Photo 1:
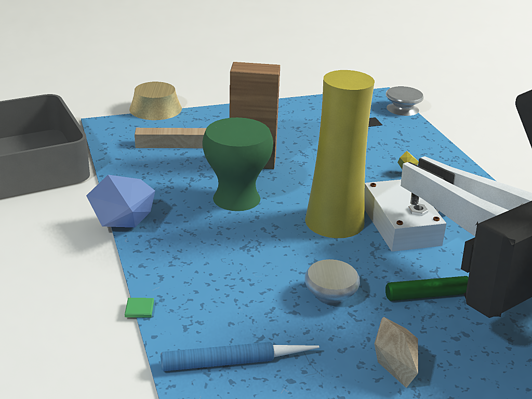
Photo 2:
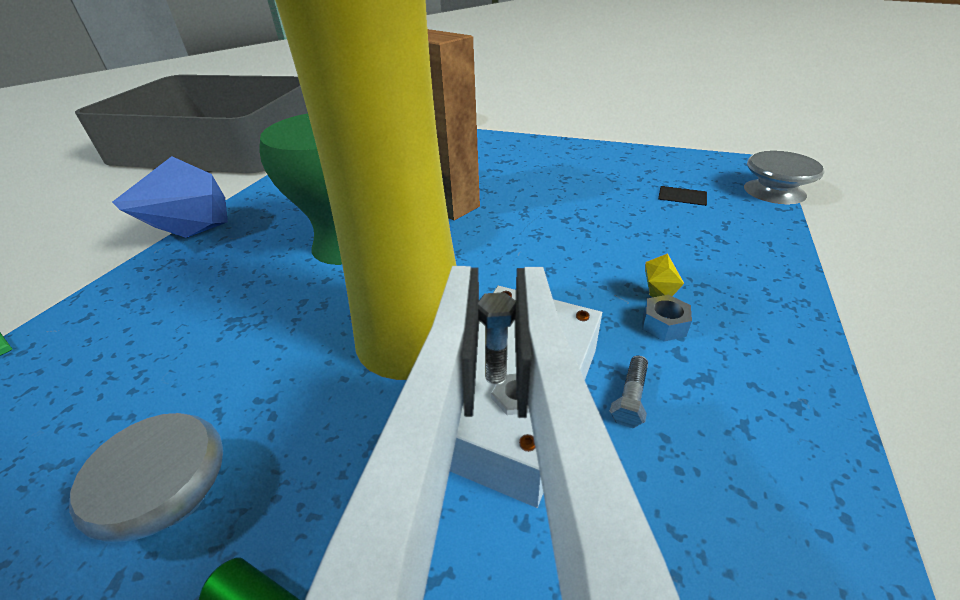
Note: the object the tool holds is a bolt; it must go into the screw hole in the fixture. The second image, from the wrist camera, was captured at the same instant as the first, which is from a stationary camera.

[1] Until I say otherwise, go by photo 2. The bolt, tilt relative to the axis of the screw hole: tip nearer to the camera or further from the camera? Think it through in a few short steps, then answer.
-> If it were straight, the bolt would be seen about 41° from end-on
It's seen about 45° from end-on
Its back end leans 45 - 41 = 4° further from the camera, so its tip points nearer to the camera
Answer: Nearer
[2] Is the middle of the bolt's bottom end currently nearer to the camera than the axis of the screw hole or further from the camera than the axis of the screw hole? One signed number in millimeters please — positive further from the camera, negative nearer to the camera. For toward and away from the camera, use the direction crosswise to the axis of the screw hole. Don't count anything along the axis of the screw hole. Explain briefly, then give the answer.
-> Photo 2: tip at (495, 377), screw hole at (516, 389)
Photo 1: tip at (414, 203), screw hole at (418, 207)
Let g be the gap along the axis, d the offset away from photo 2's camera, and s the offset to the right in photo 2
s ≈ -5.9 mm
In photo 2 it looks 3.1 mm out along the axis: 0.63 g + 0.77 d + 0.03 s = 3.1
In photo 1 it looks -3.3 mm across the axis (right is positive): -0.77 d + 0.64 s = -3.3
Solving: g = 6.0 mm, d = -0.6 mm
Answer: -0.6
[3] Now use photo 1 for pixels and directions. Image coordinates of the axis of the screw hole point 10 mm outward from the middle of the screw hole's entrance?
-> (420, 195)
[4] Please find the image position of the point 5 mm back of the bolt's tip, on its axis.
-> (415, 197)
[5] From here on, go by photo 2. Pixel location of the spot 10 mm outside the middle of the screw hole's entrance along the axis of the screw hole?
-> (517, 365)
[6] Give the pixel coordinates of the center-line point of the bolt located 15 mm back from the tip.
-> (496, 335)
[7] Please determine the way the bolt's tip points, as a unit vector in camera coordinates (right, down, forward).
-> [0.01, 0.81, 0.58]
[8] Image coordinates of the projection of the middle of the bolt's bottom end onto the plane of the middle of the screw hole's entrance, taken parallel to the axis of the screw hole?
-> (496, 391)
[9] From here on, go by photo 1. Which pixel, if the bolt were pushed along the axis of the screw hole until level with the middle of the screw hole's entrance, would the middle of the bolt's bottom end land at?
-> (413, 210)
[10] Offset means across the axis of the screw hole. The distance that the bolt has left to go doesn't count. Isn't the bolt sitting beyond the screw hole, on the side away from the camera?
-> No
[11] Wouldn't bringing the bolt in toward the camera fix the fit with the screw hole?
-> No
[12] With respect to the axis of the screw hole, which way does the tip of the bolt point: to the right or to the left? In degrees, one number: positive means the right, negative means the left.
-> 2
